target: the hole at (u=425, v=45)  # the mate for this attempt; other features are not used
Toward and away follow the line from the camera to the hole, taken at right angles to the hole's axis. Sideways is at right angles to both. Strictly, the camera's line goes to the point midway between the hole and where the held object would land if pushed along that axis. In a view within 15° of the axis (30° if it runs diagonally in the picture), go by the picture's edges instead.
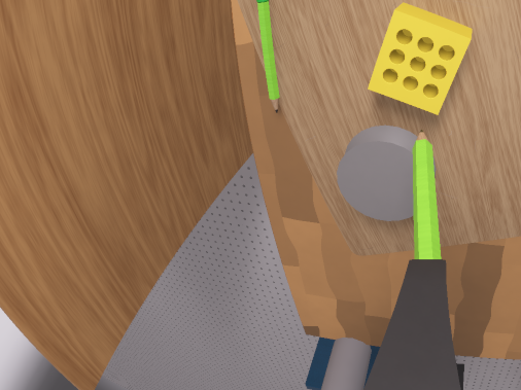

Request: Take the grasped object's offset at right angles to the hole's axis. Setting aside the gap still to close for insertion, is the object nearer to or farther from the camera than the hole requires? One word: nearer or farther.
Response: farther

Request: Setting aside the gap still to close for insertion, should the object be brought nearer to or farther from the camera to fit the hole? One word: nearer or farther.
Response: nearer

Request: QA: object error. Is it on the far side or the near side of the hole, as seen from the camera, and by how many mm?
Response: Far side, 25.0 mm

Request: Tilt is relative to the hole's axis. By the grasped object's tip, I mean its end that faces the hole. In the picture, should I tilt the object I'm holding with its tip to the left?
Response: No

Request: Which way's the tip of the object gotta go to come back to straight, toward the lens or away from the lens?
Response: Away

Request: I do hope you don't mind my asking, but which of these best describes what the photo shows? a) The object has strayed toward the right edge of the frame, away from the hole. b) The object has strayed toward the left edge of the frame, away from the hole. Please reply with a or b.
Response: a
